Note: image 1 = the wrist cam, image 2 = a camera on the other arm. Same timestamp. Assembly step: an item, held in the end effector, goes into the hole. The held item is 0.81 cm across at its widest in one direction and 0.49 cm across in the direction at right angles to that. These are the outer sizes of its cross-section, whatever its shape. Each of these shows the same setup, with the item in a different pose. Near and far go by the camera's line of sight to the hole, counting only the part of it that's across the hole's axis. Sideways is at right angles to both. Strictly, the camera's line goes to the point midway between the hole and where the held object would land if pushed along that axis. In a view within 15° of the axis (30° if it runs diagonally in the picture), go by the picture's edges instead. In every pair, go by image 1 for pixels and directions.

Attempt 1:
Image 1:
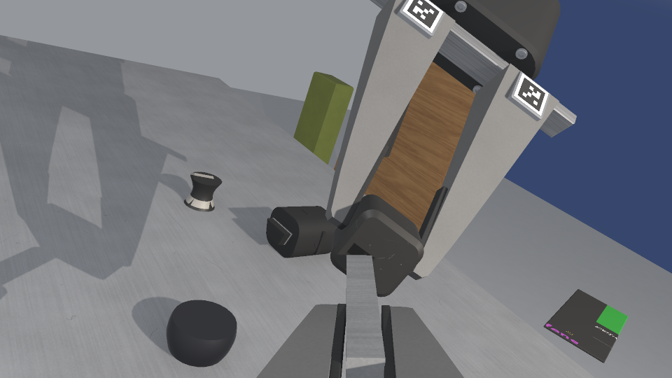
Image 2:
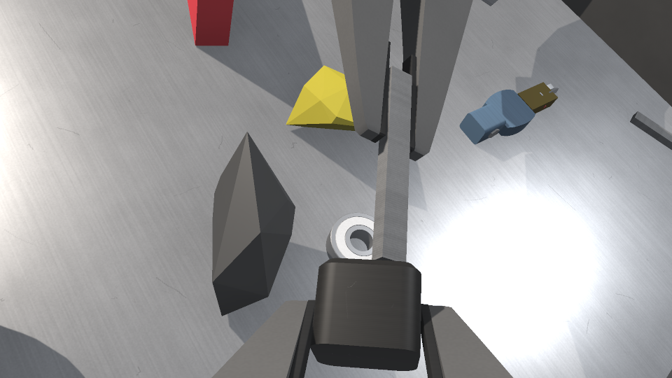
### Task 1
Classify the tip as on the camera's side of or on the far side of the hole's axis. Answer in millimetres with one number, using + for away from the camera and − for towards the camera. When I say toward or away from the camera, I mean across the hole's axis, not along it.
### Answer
0
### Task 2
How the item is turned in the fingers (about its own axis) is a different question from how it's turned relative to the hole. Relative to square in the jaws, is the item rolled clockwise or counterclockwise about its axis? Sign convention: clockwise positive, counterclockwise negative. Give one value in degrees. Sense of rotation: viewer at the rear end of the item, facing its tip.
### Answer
0
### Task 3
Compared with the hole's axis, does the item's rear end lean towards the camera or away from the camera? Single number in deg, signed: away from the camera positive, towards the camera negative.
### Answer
-2
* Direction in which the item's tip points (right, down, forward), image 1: [0.02, -0.21, 0.98]

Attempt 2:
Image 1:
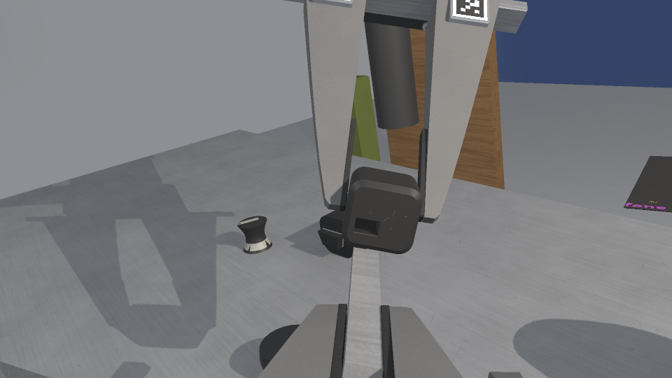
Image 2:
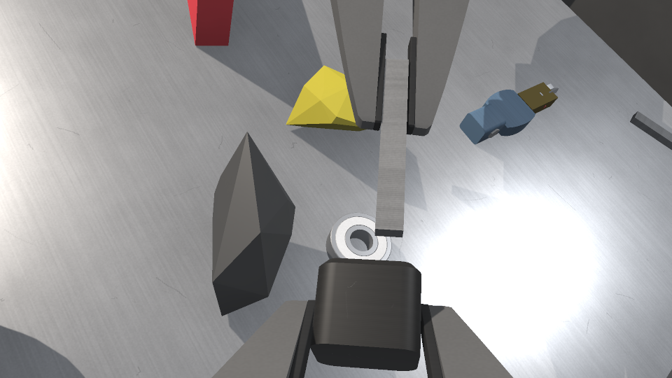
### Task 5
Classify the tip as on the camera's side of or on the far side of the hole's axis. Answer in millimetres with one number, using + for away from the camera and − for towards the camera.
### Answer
4
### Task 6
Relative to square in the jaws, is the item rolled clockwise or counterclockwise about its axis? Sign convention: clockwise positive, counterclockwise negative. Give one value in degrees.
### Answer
8
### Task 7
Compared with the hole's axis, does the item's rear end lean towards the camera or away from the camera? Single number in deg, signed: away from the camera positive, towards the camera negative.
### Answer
0
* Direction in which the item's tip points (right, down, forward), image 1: [0.06, -0.27, 0.96]

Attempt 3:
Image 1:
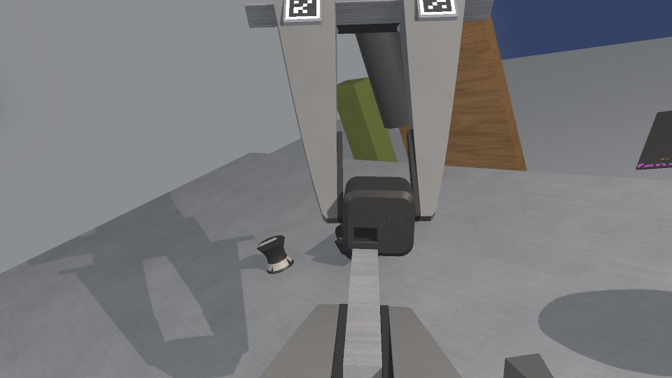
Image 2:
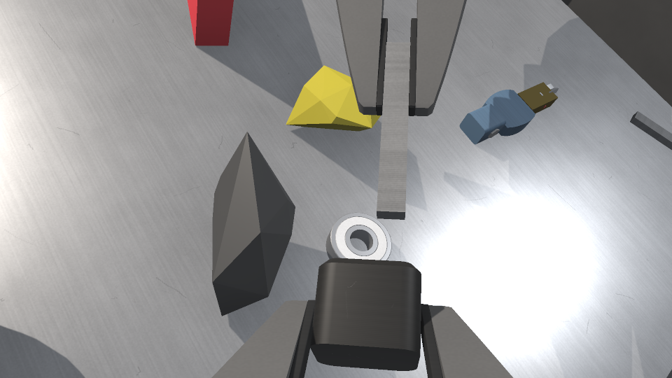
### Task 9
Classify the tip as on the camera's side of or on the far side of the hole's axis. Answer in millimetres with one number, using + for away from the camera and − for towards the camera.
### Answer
0
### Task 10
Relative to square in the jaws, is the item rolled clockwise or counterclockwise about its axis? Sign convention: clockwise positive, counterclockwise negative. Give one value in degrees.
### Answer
0
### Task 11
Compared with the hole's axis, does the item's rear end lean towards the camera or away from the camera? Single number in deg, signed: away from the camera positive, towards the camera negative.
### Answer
0
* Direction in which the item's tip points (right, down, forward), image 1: [0.06, -0.27, 0.96]

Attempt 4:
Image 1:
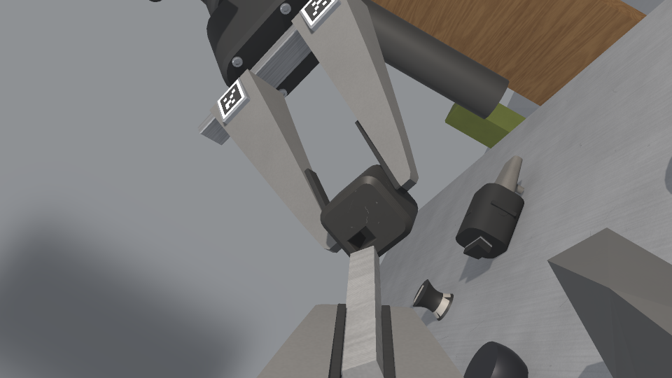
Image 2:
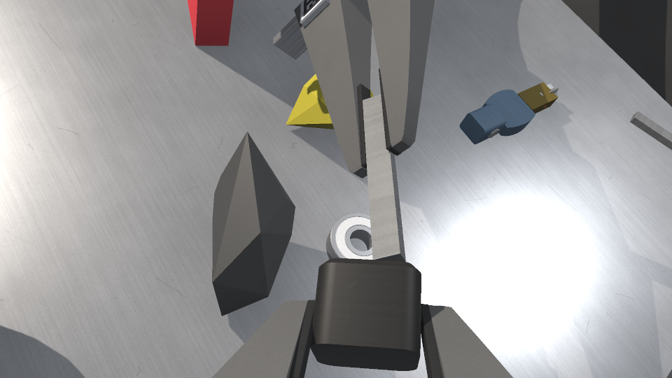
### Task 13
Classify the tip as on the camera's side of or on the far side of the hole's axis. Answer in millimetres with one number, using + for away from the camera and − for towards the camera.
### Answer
1
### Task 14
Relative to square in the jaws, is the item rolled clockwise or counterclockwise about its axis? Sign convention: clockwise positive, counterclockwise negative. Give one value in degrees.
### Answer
-23
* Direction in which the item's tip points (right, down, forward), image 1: [0.06, -0.27, 0.96]

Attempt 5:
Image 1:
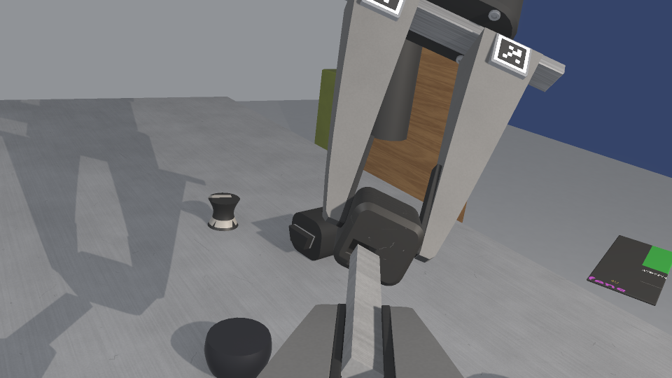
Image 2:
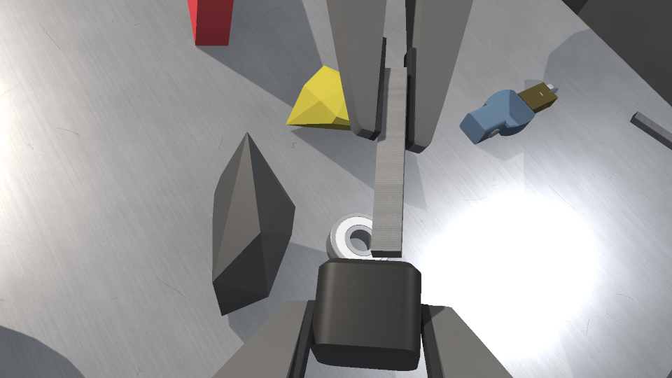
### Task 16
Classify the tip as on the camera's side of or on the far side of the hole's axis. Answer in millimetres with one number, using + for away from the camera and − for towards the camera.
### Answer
-1
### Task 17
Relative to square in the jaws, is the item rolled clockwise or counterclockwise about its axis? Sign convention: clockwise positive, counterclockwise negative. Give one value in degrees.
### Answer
30
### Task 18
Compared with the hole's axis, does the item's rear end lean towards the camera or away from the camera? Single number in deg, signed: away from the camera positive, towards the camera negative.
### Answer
0
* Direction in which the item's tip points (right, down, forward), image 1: [0.06, -0.27, 0.96]
